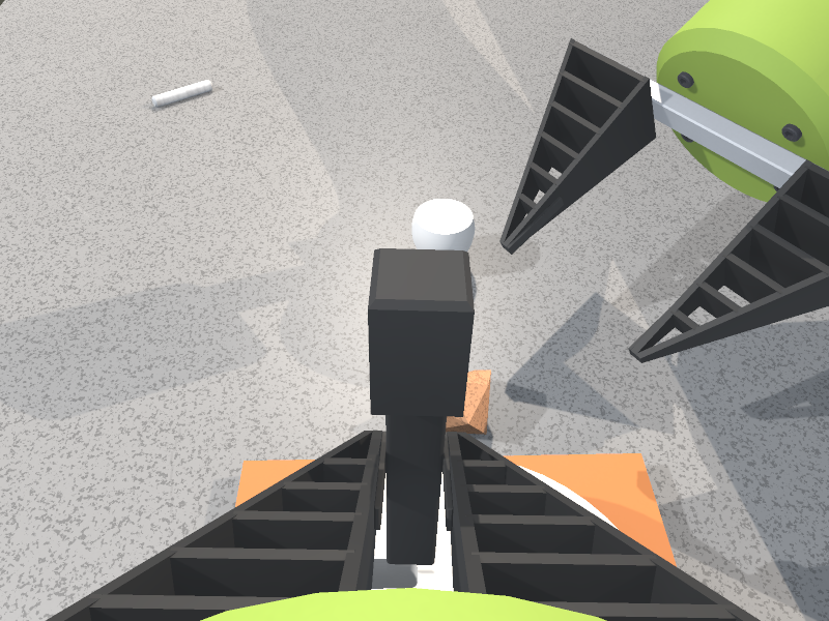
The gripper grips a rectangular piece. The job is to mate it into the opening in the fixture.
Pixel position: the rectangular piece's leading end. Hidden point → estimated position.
[410, 554]

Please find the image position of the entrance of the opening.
[391, 573]

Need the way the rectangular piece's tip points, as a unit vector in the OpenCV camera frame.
[-0.02, 0.78, 0.63]

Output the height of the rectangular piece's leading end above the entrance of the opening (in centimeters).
0.4

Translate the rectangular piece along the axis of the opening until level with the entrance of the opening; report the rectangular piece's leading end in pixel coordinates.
[410, 562]

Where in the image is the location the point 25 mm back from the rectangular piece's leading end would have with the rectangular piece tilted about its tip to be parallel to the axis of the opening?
[411, 495]

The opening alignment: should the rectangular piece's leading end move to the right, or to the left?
left

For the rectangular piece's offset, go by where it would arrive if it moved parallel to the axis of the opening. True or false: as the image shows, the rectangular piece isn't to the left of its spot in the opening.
True

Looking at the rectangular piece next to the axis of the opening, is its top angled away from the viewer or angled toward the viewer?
away

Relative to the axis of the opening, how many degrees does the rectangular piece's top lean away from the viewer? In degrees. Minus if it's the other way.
7

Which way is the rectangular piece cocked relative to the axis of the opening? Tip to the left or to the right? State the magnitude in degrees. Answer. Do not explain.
1 degree left

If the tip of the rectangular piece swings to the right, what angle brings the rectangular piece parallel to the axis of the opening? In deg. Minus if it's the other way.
1

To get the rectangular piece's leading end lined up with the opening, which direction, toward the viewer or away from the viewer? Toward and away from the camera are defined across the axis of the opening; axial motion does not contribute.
toward

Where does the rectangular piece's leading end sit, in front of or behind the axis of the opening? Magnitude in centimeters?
0.2 cm behind
